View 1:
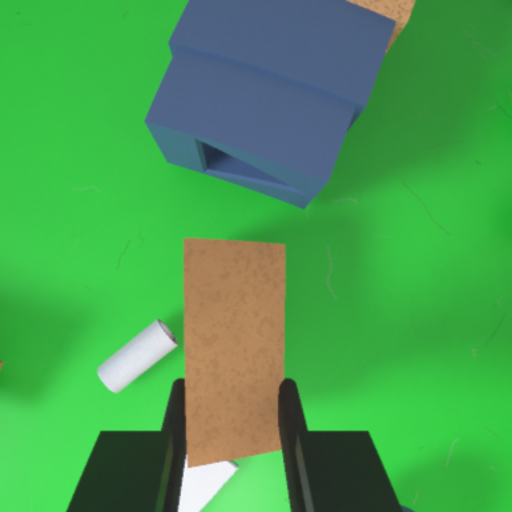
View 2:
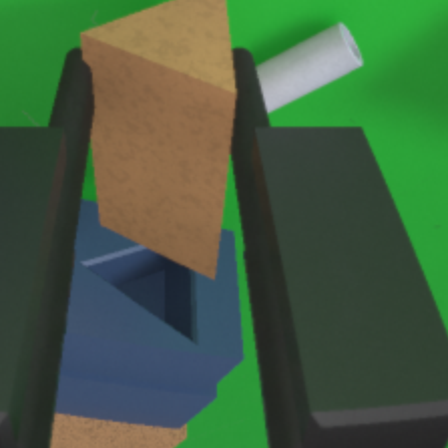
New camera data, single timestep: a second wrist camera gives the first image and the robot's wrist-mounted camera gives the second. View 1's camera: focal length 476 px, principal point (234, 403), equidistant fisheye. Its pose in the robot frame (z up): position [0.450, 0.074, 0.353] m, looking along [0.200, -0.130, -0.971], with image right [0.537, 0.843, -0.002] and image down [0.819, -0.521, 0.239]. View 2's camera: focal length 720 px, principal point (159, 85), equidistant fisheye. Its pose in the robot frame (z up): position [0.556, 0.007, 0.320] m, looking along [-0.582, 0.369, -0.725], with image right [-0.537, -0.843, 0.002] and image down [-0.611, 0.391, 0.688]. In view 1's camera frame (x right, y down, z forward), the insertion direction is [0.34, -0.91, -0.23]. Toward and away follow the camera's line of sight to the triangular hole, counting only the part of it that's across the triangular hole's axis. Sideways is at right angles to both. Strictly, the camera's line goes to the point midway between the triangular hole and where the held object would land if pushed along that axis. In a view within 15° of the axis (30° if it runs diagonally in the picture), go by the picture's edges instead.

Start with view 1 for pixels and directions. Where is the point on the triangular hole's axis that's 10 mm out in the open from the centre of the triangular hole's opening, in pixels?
(222, 202)

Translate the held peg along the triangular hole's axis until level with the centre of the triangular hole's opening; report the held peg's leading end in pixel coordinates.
(247, 174)

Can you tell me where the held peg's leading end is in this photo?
(221, 243)

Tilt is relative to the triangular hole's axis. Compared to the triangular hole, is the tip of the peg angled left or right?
Left.

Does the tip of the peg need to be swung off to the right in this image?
Yes.

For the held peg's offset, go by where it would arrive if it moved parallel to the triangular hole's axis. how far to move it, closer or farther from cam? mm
closer, 1.7 mm

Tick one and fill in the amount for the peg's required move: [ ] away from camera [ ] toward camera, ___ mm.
Toward camera, 1.7 mm

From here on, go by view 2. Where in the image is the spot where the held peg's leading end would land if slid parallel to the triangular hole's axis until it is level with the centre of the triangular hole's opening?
(145, 268)

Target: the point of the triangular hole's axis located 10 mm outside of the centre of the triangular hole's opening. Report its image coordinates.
(172, 257)

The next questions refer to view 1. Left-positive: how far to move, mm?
3.5 mm

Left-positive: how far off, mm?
-3.5 mm

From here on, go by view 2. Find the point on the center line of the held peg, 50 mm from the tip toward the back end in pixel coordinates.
(178, 66)

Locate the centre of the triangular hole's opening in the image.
(158, 277)

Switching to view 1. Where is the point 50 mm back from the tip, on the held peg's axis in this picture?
(221, 423)

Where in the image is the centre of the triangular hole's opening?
(235, 169)

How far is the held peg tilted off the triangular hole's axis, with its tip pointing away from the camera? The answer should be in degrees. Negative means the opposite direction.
2

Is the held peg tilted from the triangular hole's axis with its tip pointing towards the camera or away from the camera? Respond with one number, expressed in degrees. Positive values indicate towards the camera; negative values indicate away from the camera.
-2

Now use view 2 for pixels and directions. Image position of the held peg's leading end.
(174, 224)
